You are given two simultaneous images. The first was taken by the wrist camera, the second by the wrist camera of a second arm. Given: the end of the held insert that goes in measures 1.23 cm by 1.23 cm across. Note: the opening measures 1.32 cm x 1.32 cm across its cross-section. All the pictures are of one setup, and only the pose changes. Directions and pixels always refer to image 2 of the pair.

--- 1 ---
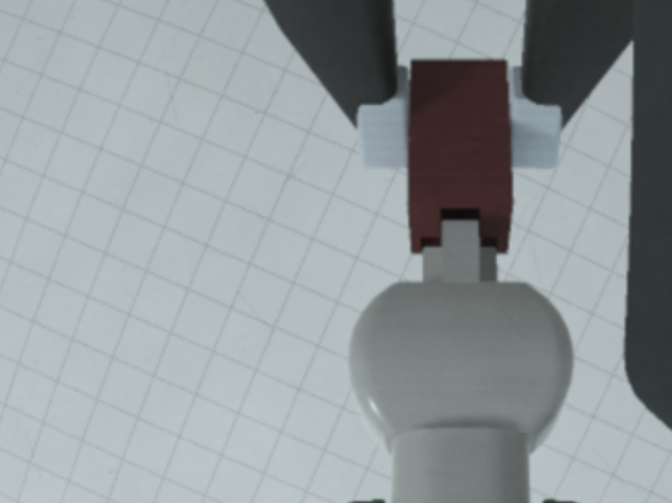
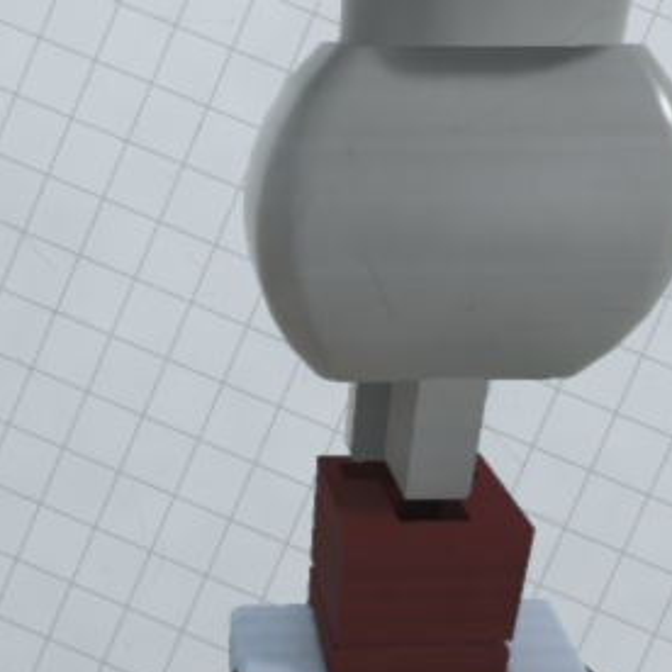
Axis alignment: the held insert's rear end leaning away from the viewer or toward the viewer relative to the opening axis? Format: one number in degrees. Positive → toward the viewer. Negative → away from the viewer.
0.0
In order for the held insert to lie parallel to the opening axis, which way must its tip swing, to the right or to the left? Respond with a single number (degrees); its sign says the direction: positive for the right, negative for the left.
0.0
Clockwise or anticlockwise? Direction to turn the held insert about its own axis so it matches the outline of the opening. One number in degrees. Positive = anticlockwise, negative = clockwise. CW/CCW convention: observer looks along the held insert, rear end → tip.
0.0
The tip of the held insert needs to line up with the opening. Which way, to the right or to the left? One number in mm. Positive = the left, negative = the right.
0.0

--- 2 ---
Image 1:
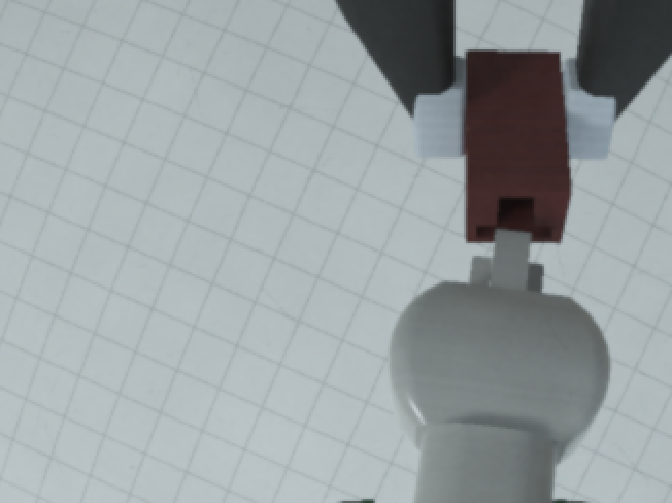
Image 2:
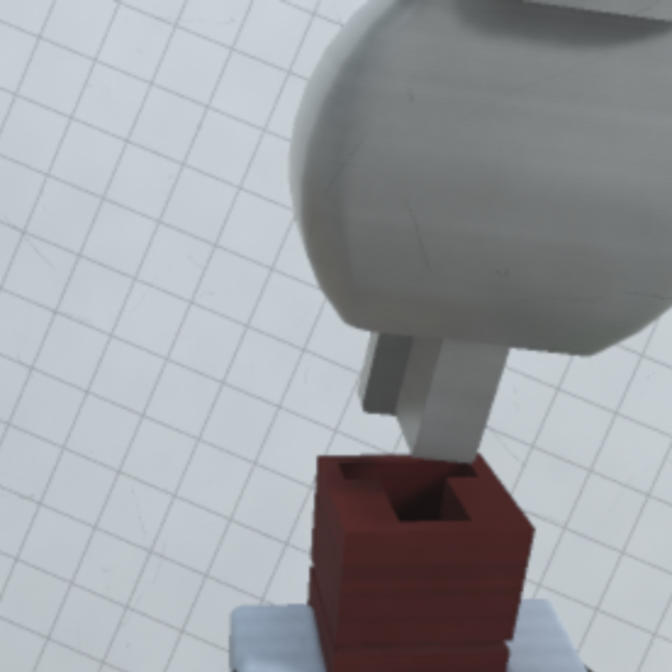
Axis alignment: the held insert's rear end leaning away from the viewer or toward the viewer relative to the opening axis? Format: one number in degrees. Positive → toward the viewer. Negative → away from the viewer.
+1.8
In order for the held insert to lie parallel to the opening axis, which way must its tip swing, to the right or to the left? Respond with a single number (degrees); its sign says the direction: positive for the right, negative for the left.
+7.6
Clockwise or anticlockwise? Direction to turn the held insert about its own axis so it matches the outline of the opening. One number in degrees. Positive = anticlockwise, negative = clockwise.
+2.1
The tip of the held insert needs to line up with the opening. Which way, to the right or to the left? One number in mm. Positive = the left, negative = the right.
+0.3

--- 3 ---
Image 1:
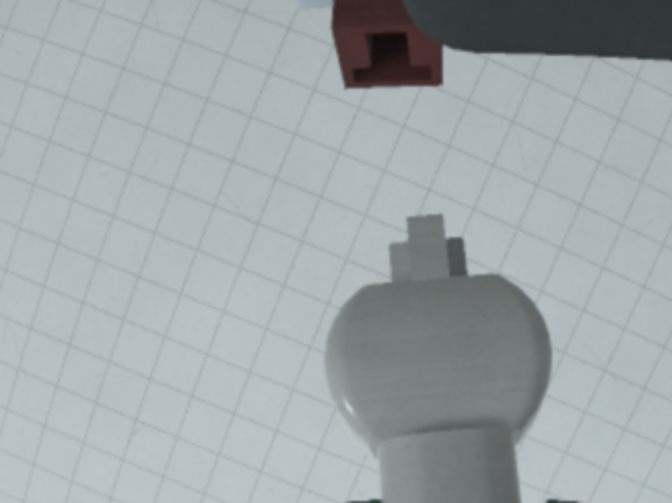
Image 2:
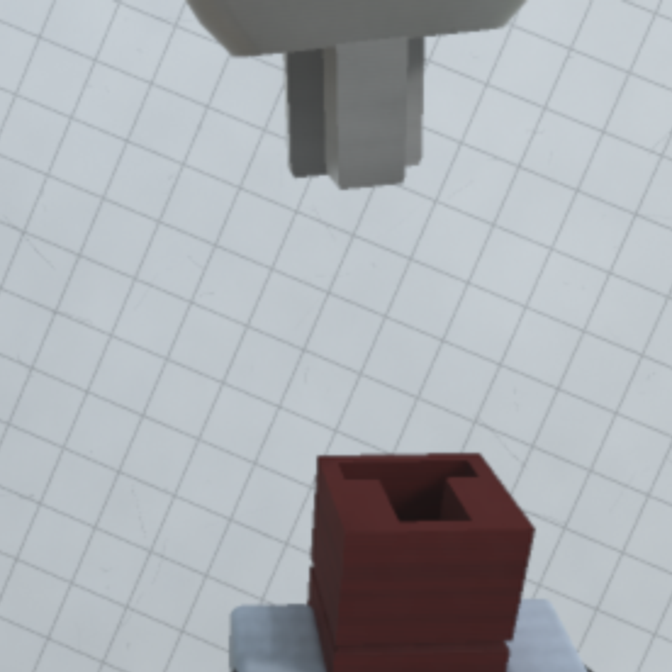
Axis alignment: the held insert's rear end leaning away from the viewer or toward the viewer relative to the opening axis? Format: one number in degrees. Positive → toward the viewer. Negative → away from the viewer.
+1.3
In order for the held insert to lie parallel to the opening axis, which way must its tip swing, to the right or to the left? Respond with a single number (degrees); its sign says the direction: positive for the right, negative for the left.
-5.2
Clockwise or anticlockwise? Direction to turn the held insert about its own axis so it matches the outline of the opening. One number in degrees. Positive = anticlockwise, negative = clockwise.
+1.7
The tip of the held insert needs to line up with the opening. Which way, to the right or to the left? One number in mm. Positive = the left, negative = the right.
-8.2
